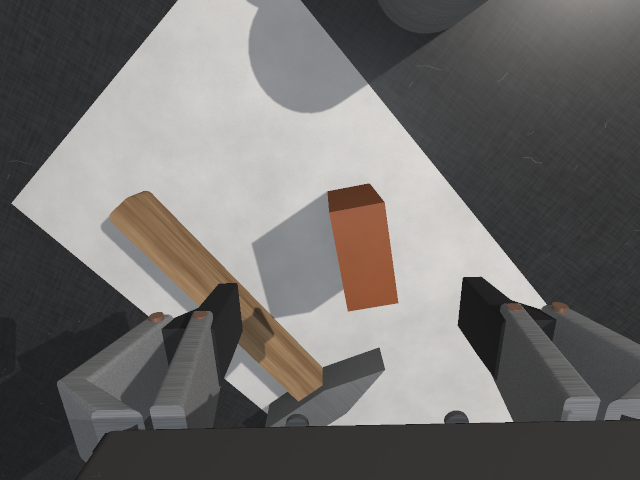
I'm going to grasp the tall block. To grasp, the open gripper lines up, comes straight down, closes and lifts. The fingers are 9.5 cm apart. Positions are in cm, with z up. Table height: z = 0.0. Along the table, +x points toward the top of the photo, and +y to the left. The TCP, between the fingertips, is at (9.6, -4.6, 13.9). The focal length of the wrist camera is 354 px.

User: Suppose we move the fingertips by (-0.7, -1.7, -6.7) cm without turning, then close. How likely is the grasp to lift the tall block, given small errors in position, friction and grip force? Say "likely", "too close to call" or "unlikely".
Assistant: unlikely

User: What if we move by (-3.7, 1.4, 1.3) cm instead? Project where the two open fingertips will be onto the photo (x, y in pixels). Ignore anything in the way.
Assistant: (208, 397) and (428, 392)

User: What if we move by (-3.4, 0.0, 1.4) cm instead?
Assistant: (238, 395) and (462, 390)

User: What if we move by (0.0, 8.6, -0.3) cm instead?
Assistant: (48, 303) and (262, 298)

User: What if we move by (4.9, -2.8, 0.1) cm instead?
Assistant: (303, 196) and (549, 189)
